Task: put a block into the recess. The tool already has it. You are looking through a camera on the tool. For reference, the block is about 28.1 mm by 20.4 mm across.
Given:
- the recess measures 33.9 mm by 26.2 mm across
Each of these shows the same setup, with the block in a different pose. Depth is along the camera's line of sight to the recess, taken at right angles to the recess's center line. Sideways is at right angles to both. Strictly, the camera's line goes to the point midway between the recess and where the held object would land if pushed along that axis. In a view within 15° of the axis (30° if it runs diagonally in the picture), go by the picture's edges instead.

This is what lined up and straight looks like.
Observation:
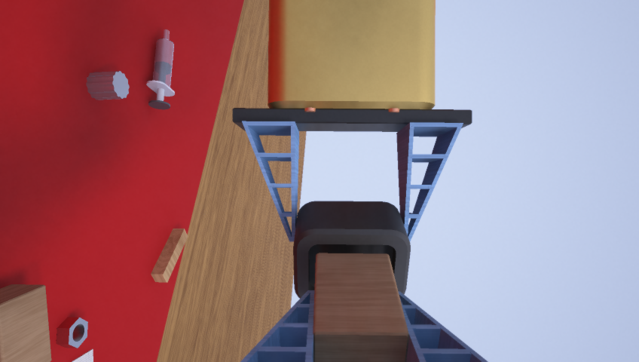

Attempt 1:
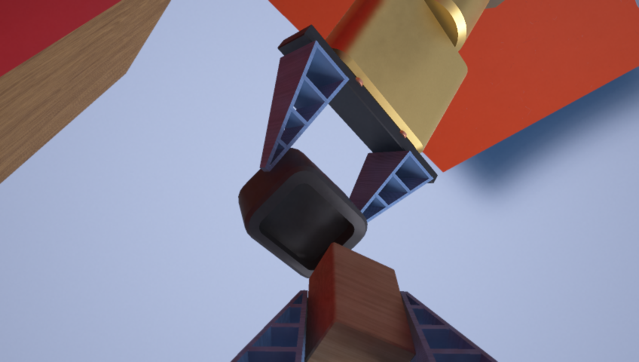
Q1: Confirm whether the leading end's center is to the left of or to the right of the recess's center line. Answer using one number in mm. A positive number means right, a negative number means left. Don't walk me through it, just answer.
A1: 5.4

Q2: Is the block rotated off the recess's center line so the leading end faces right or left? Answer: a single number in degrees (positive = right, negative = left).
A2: 16.0

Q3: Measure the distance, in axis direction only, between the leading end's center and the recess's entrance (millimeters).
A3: 11.6 mm

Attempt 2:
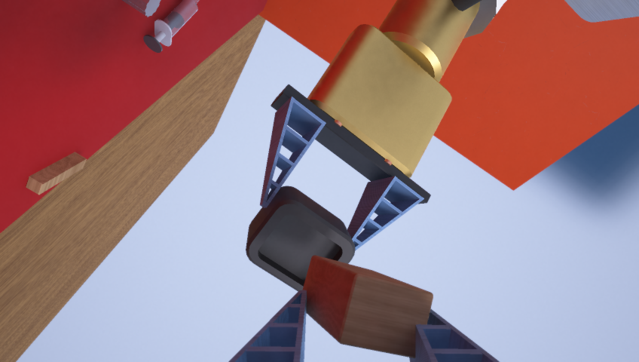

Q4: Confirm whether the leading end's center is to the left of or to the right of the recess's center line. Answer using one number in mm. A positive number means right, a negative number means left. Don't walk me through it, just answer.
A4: 11.5

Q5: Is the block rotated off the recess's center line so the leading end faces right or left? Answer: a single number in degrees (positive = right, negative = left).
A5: -15.9

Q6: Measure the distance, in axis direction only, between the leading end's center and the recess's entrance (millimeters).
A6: 31.4 mm

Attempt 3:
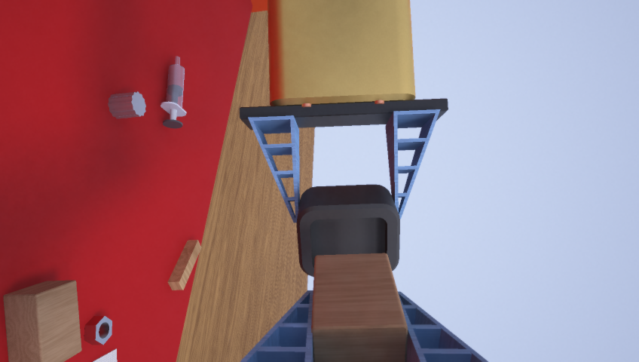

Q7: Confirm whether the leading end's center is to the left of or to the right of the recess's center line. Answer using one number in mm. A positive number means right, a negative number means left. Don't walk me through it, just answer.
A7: -0.3

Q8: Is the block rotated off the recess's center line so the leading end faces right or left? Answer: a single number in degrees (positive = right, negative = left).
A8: 0.0

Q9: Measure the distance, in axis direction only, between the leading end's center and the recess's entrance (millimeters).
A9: 22.9 mm

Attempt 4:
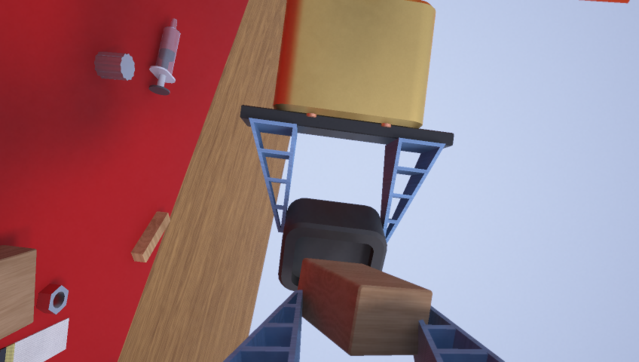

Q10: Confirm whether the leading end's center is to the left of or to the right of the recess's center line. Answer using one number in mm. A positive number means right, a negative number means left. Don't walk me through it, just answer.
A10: -0.8

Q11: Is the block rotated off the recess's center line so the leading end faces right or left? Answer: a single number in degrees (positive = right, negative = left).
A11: -27.2

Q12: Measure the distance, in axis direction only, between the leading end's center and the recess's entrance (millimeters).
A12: 18.7 mm

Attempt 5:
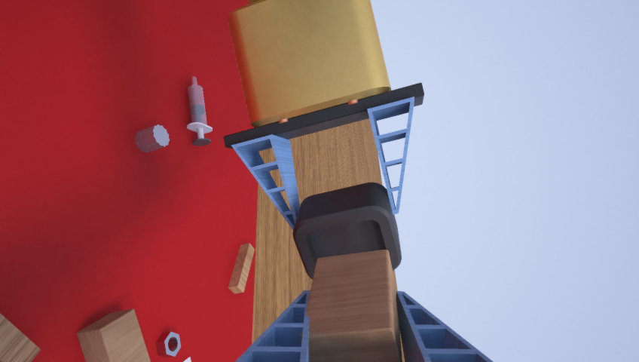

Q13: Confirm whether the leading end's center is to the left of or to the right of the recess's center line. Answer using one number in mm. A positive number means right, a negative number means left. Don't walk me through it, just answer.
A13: 4.3

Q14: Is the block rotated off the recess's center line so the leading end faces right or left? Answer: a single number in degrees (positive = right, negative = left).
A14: 1.1

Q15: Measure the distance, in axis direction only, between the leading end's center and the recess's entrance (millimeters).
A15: 24.3 mm

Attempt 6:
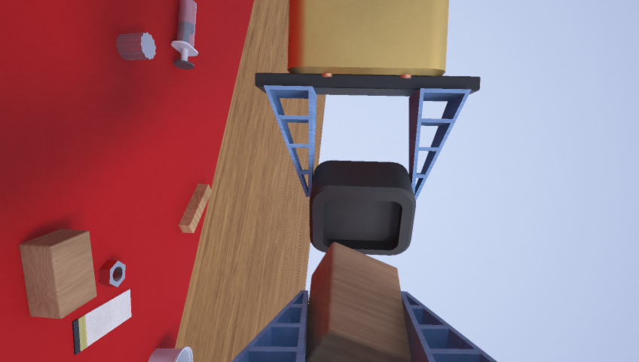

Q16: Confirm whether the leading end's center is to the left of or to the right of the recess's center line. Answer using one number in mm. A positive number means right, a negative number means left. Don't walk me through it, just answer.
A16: -3.6

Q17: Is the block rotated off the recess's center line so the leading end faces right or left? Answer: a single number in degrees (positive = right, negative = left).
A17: 0.0

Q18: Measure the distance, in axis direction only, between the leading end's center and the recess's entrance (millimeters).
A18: 24.8 mm

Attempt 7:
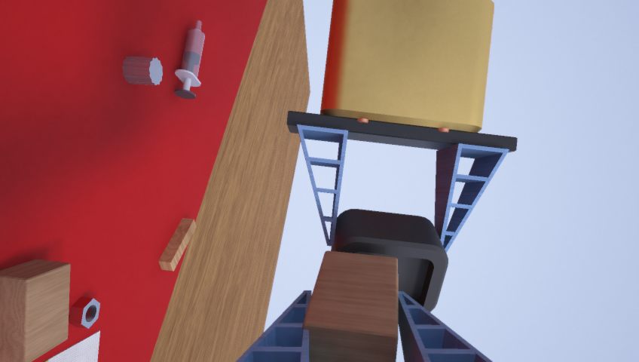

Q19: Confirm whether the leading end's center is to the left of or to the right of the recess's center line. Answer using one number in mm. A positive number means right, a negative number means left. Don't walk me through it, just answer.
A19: -10.6

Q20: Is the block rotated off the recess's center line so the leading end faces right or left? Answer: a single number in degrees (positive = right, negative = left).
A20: 8.0

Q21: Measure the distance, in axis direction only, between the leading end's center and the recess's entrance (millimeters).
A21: 4.0 mm
